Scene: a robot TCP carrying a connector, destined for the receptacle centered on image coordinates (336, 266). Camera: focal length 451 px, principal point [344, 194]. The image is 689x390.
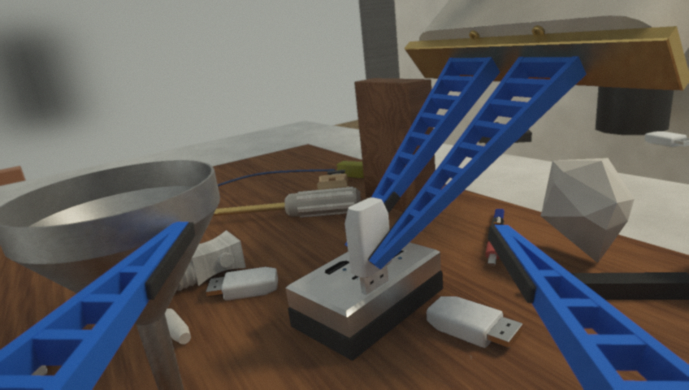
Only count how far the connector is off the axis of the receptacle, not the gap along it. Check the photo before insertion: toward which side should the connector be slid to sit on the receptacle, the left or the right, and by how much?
The left, 15 mm

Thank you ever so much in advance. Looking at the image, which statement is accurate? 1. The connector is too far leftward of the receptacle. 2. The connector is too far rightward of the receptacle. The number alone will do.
2

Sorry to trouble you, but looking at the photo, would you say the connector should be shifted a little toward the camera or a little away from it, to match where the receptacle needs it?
away
